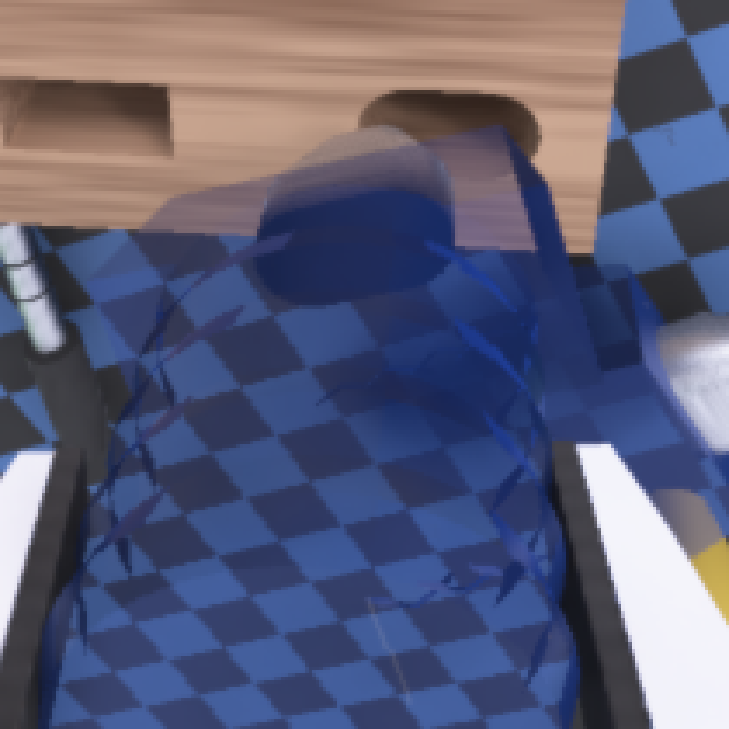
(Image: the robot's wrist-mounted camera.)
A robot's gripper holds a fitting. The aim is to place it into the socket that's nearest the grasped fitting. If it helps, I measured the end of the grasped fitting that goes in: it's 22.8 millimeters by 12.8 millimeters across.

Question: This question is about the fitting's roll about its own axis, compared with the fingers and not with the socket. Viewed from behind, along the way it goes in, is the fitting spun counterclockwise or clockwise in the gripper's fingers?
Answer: counterclockwise
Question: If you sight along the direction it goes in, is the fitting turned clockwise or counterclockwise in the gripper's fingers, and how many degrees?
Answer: Counterclockwise, 17 degrees
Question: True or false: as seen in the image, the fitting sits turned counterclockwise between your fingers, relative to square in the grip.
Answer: True
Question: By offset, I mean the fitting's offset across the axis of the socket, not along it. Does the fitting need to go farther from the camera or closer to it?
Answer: Farther from the camera, by 2.2 mm.
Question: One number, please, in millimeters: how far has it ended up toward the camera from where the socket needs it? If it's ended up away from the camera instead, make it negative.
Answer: +2.2 mm
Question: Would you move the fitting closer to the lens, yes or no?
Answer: No
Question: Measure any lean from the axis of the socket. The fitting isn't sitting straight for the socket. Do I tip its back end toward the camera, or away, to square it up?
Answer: Away
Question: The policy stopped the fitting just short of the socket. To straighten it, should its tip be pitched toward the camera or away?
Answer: Its tip should be pitched toward the camera.
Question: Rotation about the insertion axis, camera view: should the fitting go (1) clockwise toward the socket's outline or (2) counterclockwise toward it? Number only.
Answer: 1
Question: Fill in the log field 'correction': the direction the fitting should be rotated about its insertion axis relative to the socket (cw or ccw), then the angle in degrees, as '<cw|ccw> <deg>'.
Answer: cw 17
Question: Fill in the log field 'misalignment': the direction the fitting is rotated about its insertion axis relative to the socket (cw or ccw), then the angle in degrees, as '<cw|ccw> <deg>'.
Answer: ccw 17
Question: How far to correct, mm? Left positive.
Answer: -10.7 mm
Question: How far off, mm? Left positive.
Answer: 10.7 mm
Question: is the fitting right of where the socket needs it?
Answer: no
